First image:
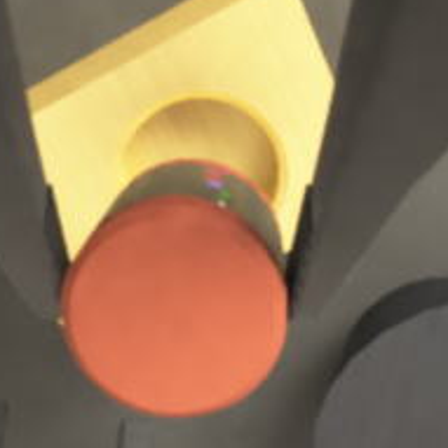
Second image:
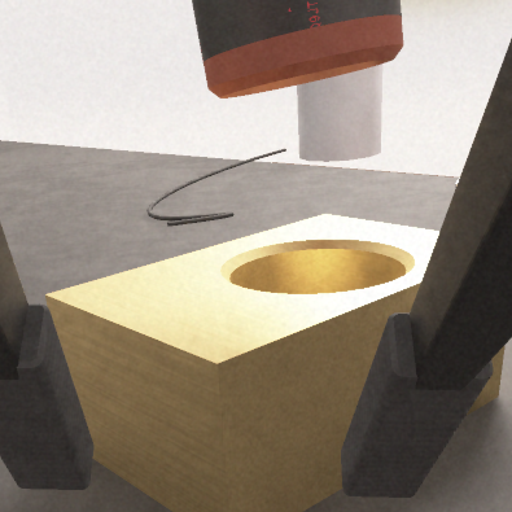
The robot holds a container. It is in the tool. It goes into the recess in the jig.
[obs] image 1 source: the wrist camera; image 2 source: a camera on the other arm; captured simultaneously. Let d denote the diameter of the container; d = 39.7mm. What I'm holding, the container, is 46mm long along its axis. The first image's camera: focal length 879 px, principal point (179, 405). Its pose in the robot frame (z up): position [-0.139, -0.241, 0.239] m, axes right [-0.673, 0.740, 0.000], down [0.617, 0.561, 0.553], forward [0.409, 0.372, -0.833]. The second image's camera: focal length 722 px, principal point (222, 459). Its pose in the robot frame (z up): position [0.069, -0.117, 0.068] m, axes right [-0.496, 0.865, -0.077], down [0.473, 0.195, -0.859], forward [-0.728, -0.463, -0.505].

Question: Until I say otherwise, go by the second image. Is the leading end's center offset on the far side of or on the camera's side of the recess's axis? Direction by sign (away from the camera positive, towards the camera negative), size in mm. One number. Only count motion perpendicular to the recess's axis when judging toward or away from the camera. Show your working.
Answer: The second image: leading end at (305, 79), recess at (316, 263)
The first image: leading end at (192, 248), recess at (199, 181)
Let g be the gap along the axis, d the offset away from the second image's camera, and s the offset to the right in the second image
s ≈ -1.8 mm
In the second image it looks 36.4 mm out along the axis: 0.96 g + 0.27 d = 36.4
In the first image it looks 14.1 mm out along the axis: 0.33 g - 0.87 d + 0.36 s = 14.1
Solving: g = 38.6 mm, d = -2.3 mm
Answer: -2.3
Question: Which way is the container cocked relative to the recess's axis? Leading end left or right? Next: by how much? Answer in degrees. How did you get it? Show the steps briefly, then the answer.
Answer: Leading end at (305, 79)
10 mm back along its center line: (297, 23)
If it were straight, that would be at (304, 22)
The difference has a component of 6.5 px left
At about 5.1 px/mm, that's 6.5 / 5.1 = 1.3 mm
Its rear end leans asin(1.3 / 10) = 7° that way, so its leading end points right
Answer: 7° right
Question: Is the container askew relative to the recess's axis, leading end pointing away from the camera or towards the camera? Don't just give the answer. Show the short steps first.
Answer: If it were straight, the container would be seen about 87° from end-on
It's seen about 92° from end-on
Its rear end leans 92 - 87 = 5° away from the camera, so its leading end points towards the camera
Answer: Towards
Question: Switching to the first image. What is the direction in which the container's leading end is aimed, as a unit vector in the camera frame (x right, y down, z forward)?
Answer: [0.09, -0.44, 0.90]
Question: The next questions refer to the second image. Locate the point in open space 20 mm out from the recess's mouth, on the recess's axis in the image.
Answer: (315, 172)
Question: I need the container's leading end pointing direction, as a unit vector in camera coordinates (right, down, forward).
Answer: [0.19, 0.90, 0.40]
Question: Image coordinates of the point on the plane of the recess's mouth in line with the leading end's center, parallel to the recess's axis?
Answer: (308, 266)
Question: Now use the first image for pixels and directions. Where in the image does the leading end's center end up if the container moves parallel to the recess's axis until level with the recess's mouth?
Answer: (190, 188)
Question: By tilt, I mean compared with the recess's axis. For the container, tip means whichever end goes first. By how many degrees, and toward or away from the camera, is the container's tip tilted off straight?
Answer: 8 degrees, away from the camera.
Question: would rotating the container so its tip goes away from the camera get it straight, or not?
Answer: no
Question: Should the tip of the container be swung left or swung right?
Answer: It should be swung left.
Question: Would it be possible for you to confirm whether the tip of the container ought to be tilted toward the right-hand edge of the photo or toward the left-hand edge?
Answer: It ought to be tilted toward the left-hand edge.
